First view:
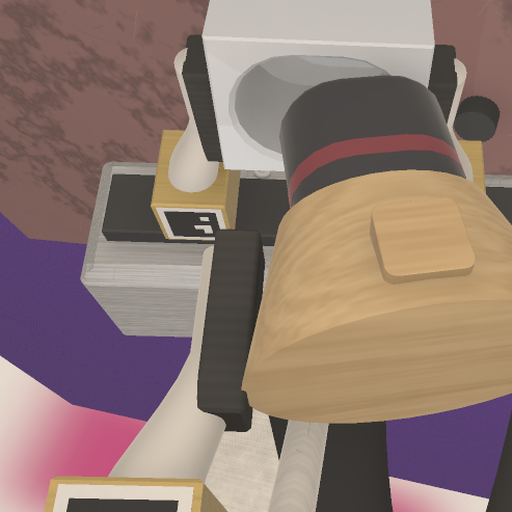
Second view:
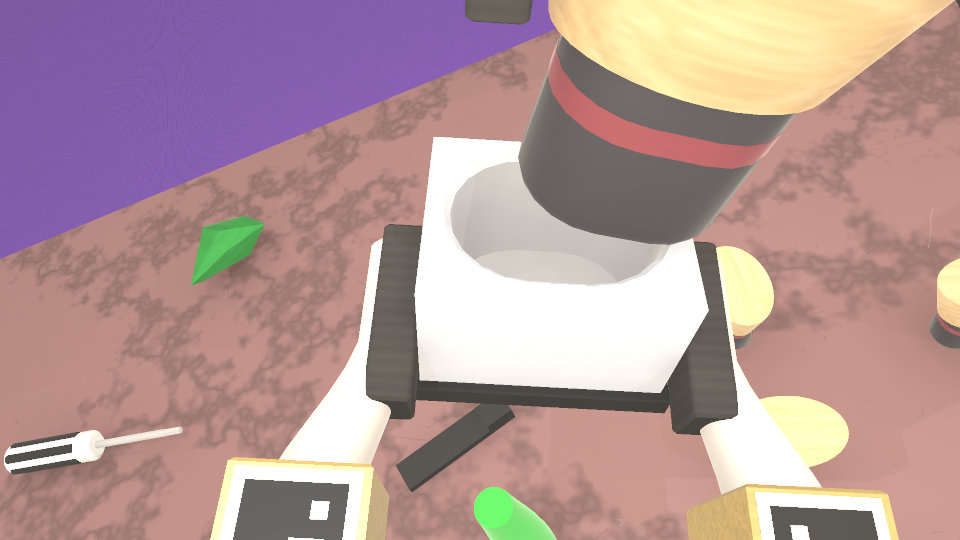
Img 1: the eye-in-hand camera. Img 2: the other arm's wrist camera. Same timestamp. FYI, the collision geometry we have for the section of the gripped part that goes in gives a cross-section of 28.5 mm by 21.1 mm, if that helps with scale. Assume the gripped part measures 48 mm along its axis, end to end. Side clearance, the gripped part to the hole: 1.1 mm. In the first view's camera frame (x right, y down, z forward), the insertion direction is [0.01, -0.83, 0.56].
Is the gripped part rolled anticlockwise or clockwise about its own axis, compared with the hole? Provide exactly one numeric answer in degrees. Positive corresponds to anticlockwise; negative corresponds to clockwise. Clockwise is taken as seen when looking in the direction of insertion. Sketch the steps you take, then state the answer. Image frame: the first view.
Across its tip, its midline runs from (283, 130) to (433, 117)
Matched to the hole, that would run from (283, 130) to (433, 117)
So it's rolled about 0°
Final answer: 0
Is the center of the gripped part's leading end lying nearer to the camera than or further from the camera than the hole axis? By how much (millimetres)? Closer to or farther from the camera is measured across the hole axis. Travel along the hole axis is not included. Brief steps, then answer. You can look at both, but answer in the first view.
The first view: tip at (359, 124), hole at (319, 114)
The second view: tip at (614, 184), hole at (558, 213)
Let g be the gap along the axis, d the offset away from the first view's camera, and s the offset to the right in the first view
s ≈ 7.3 mm
In the first view it looks 1.0 mm out along the axis: 0.66 g + 0.75 d - 0.03 s = 1.0
In the second view it looks 5.4 mm out along the axis: 0.69 g - 0.71 d + 0.14 s = 5.4
Solving: g = 4.2 mm, d = -2.1 mm
Final answer: 2.1 mm nearer
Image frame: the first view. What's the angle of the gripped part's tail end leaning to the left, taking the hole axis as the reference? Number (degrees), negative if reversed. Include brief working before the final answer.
Tip at (359, 124)
30 mm back along its center line: (394, 260)
If it were straight, that would be at (359, 262)
The difference has a component of 35.3 px to the right
At about 6.67 px/mm, that's 35.3 / 6.67 = 5.3 mm
Its tail end leans asin(5.3 / 30) = 10° that way, so its tip points to the left
Final answer: -10
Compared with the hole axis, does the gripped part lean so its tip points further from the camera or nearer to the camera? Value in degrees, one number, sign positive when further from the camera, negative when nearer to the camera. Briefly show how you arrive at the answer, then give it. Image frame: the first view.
If it were straight, the gripped part would be seen about 42° from end-on
It's seen about 43° from end-on
Its tail end leans 43 - 42 = 1° further from the camera, so its tip points nearer to the camera
Final answer: -1
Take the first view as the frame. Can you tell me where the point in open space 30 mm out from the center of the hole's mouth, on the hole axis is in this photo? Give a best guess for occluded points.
(311, 246)
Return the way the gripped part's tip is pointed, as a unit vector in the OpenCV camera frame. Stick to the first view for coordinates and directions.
[-0.17, -0.82, 0.55]
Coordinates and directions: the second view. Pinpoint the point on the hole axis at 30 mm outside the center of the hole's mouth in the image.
(599, 16)
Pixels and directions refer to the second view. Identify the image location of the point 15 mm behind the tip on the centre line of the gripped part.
(662, 96)
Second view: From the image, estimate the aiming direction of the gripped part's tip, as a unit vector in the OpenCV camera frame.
[-0.22, 0.59, 0.78]
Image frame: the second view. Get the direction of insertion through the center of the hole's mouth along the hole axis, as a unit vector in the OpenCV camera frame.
[-0.05, 0.60, 0.80]
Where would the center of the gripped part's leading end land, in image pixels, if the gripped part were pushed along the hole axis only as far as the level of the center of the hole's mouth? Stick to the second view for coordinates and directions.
(608, 205)
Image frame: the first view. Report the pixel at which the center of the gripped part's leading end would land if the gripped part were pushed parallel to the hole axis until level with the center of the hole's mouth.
(360, 107)
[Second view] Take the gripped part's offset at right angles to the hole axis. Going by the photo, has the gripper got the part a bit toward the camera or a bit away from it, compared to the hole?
A bit away from the camera, 3.7 mm.
